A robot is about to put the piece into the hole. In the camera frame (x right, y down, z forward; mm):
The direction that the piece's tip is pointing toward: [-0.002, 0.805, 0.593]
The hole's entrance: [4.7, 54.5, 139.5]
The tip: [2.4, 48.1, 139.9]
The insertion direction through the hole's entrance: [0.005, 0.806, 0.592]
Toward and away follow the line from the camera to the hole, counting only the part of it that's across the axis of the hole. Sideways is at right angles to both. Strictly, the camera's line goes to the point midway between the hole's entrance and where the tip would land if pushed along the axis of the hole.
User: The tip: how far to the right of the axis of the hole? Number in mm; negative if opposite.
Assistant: -2.4
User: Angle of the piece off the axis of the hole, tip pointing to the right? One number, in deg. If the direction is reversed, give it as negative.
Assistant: 0
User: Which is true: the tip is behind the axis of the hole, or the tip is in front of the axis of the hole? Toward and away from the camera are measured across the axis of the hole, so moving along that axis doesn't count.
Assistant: Behind
